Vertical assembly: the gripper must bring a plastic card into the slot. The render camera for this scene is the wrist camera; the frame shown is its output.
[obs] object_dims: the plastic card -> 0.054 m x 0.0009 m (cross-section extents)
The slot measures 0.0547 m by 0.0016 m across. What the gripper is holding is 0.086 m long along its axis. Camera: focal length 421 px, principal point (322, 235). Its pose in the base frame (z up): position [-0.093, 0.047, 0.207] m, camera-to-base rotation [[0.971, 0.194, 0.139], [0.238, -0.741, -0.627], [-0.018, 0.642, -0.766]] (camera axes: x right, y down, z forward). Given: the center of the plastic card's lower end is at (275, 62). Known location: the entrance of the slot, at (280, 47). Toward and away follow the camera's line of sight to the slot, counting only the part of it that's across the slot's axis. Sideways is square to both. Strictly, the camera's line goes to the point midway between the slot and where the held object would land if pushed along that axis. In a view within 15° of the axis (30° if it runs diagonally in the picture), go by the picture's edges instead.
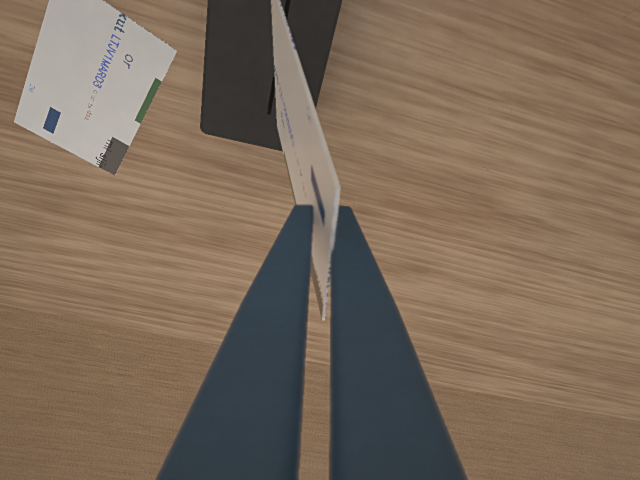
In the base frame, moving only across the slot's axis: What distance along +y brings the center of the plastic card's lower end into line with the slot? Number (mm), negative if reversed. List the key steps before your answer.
Move right ≈ 0.0 mm, along [0.99, -0.14, 0.00]
Move to the far side ≈ 0.0 mm, along [-0.14, -0.99, 0.00]
y: 0.0 × -0.14 + 0.0 × -0.99 = 0.0 mm
Answer: 0.0
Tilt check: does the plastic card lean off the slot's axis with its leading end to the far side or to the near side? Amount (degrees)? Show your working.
Leading end at (275, 62)
50 mm back along its center line: (301, 161)
If it were straight, that would be at (254, 126)
The difference has a component of 22.2 px to the far side
At about 3.33 px/mm, that's 22.2 / 3.33 = 6.7 mm
Its back end leans asin(6.7 / 50) = 8° that way, so its leading end points to the near side
Answer: 8° to the near side
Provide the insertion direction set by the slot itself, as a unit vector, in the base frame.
[0.00, 0.00, -1.00]
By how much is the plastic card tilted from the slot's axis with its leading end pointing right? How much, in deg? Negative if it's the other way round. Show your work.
Leading end at (275, 62)
50 mm back along its center line: (301, 161)
If it were straight, that would be at (254, 126)
The difference has a component of 56.3 px right
At about 3.78 px/mm, that's 56.3 / 3.78 = 14.9 mm
Its back end leans asin(14.9 / 50) = 17° that way, so its leading end points left
Answer: -17
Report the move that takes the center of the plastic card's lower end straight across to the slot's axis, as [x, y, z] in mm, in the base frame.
[0.0, 0.0, 0.0]
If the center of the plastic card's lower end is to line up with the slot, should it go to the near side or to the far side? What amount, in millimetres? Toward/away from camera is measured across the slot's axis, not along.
0.0 mm
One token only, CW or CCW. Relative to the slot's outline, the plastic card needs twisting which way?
CW
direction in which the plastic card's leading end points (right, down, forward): [-0.21, -0.79, 0.58]
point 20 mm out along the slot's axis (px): (274, 65)
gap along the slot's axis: 17.2 mm
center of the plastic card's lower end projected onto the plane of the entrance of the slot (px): (280, 47)
